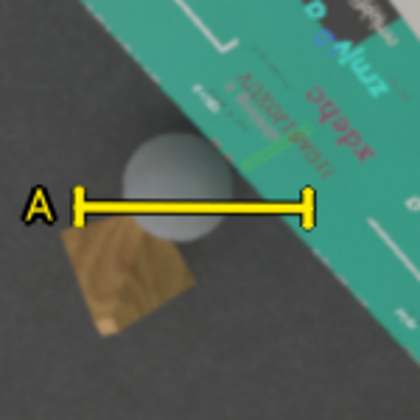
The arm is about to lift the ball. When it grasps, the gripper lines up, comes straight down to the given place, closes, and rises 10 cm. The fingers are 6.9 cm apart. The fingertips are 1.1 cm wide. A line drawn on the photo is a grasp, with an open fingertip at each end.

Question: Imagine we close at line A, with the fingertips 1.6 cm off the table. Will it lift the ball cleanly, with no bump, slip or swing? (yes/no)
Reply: yes
